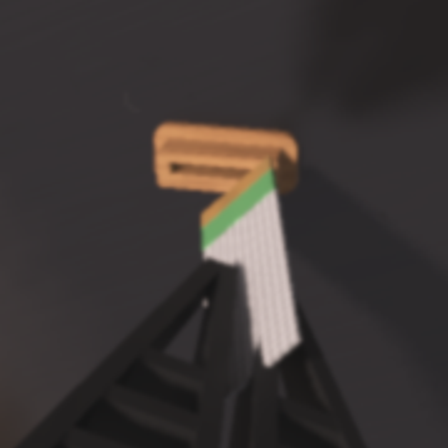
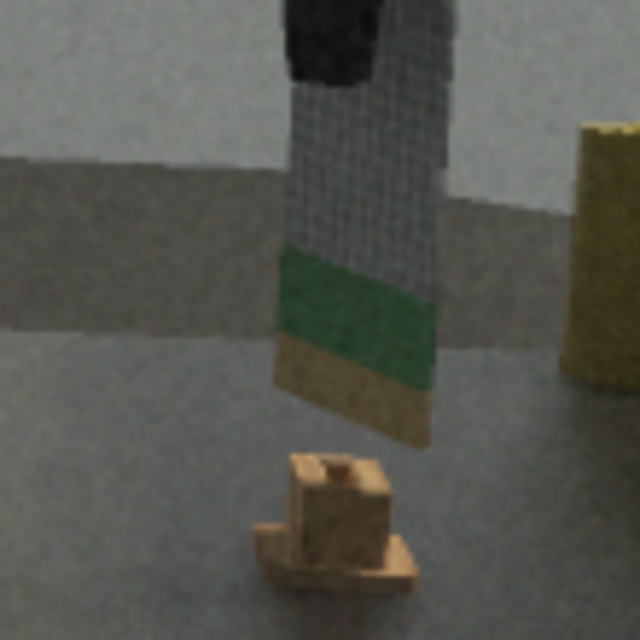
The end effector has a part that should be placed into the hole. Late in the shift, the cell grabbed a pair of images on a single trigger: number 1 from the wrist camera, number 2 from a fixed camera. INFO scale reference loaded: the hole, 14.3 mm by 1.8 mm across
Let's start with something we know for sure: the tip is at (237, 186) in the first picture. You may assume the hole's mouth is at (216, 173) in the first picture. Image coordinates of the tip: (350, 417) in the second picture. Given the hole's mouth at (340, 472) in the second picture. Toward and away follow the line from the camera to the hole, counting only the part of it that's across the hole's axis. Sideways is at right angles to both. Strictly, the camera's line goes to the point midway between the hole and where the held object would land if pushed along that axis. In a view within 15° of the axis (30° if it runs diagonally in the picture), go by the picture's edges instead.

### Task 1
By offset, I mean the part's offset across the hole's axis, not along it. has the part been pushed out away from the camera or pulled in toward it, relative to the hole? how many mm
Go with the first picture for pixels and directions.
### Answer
pulled in toward the camera, 2 mm
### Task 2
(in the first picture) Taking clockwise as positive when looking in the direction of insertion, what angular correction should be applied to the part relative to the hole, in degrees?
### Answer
43.0°
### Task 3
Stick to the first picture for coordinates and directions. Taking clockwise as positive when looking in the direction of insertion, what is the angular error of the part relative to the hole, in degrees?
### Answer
-43.0°
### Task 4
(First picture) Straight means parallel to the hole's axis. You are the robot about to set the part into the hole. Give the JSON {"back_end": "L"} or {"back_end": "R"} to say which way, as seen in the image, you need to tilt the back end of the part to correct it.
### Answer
{"back_end": "L"}
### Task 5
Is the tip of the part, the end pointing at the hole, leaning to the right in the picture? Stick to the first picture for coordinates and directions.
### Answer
No
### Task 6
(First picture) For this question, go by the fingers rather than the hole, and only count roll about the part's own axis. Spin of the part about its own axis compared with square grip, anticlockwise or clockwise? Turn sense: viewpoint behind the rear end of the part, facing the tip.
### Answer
clockwise
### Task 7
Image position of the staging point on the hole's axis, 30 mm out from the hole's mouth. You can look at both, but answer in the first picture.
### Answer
(154, 276)
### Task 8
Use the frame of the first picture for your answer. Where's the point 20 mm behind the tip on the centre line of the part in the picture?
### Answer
(243, 260)
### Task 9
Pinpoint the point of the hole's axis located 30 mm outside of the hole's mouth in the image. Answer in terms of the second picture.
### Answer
(377, 13)
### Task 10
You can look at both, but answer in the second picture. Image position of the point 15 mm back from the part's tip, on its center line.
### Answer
(363, 197)
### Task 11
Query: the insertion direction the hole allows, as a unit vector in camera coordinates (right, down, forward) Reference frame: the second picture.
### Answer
[-0.08, 1.00, 0.04]
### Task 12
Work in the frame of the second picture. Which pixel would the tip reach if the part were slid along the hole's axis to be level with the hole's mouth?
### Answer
(345, 479)
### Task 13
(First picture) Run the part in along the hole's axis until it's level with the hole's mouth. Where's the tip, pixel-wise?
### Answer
(243, 175)
